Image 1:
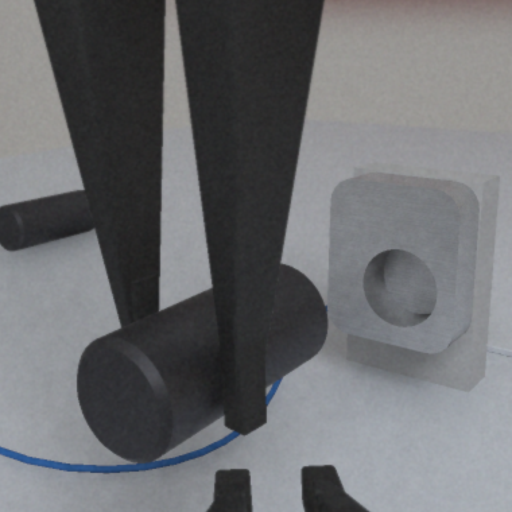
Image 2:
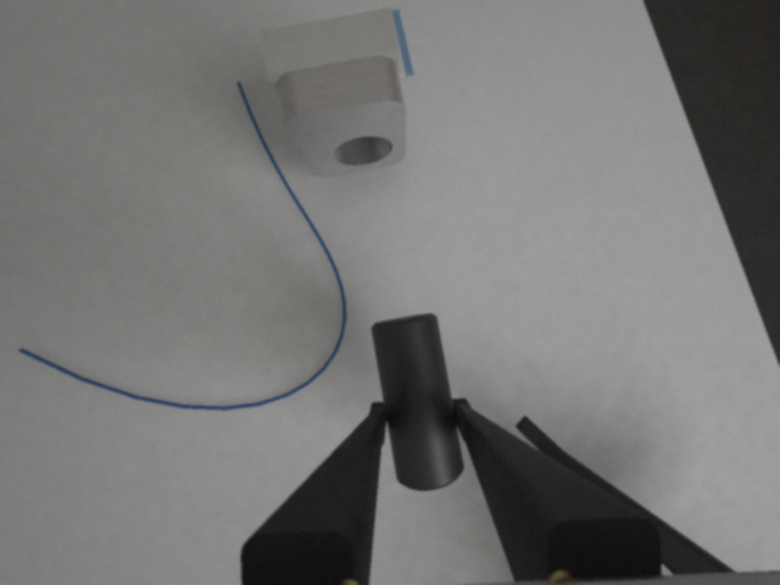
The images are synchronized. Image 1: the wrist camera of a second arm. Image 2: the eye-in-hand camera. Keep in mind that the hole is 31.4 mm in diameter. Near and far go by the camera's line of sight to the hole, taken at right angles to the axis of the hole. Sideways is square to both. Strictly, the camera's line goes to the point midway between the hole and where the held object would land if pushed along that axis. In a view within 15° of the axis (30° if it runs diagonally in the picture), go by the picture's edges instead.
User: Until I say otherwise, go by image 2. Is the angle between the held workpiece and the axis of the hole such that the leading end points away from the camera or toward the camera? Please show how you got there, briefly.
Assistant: If it were straight, the held workpiece would be seen about 91° from end-on
It's seen about 92° from end-on
Its tail end leans 92 - 91 = 1° away from the camera, so its leading end points toward the camera
Final answer: toward
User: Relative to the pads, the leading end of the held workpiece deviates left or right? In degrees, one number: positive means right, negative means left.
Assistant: -8
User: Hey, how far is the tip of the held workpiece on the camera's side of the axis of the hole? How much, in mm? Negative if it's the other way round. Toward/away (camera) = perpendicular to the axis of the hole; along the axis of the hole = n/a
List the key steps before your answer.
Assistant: Image 2: leading end at (403, 318), hole at (363, 152)
Image 1: leading end at (286, 311), hole at (399, 288)
Let g be the gap along the axis, d the offset away from image 2's camera, and s the offset to the right in image 2
s ≈ 4.2 mm
In image 2 it looks 73.2 mm out along the axis: 0.9 g + 0.44 d = 73.2
In image 1 it looks -10.5 mm across the axis (down is positive): 0.78 d + 0.62 s = -10.5
Solving: g = 89.5 mm, d = -16.8 mm
Final answer: 16.8
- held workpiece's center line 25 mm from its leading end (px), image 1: (236, 338)
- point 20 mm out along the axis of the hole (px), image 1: (376, 301)
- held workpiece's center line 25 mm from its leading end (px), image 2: (412, 372)
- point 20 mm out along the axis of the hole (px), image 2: (370, 188)
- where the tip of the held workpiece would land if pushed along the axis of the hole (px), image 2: (368, 134)
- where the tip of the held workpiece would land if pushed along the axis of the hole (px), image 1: (411, 249)
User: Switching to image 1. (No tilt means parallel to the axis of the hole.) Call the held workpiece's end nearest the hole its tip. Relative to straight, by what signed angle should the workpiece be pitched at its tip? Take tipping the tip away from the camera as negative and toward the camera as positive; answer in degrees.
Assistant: -2°
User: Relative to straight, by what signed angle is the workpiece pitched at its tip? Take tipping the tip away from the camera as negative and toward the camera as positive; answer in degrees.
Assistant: +2°
